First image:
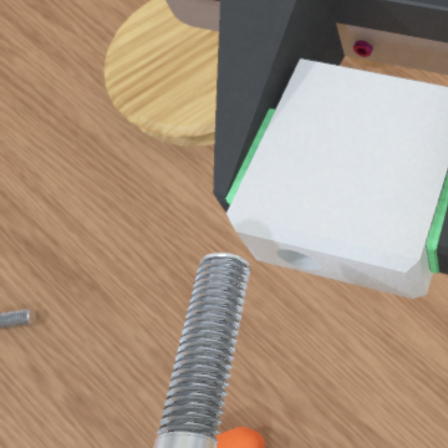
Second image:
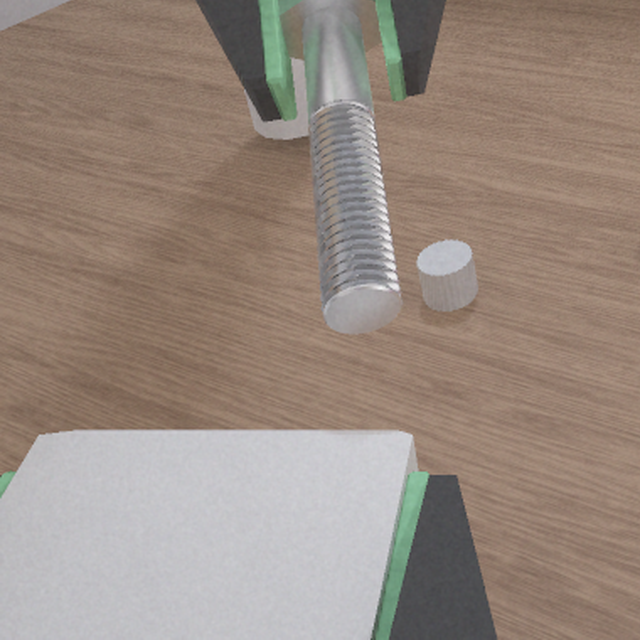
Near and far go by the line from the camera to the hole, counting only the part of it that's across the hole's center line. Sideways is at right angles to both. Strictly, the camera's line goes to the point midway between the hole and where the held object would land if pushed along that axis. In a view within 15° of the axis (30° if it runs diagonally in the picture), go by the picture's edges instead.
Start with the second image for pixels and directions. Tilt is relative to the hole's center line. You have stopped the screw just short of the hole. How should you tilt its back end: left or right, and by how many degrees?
Right, 19°

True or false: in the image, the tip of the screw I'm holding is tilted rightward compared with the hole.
True

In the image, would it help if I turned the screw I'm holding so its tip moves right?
No

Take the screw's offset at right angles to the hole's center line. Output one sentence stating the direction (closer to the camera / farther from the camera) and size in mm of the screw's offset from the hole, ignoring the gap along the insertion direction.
The screw is 15.1 mm closer to the camera.

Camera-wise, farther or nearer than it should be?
Nearer

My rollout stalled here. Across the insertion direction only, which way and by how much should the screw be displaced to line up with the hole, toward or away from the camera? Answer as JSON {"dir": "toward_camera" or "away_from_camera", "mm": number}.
{"dir": "away_from_camera", "mm": 15.1}

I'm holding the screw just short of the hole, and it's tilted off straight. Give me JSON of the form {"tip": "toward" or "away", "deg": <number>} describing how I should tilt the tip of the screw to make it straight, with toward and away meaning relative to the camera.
{"tip": "toward", "deg": 4}

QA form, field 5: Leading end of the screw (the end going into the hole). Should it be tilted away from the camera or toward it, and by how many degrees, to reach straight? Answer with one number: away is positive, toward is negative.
-4°

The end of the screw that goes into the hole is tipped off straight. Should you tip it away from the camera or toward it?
toward

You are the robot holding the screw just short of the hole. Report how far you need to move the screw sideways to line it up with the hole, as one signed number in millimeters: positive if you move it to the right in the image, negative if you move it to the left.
-0.8 mm

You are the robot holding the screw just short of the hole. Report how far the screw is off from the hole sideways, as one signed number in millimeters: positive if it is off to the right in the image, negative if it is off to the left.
+0.8 mm
